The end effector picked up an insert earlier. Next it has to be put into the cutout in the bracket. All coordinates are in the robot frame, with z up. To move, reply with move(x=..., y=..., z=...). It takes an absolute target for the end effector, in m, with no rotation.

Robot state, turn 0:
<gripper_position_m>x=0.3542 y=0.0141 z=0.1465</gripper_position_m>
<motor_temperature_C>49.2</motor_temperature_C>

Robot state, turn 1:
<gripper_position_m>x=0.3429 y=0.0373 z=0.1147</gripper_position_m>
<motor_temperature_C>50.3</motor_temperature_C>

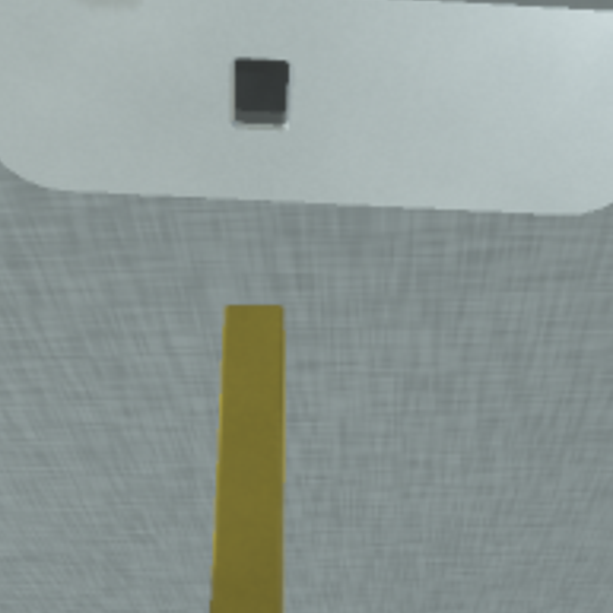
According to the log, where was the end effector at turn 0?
x=0.3542 y=0.0141 z=0.1465

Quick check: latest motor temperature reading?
50.3 C

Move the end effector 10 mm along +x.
move(x=0.3529, y=0.0373, z=0.1147)
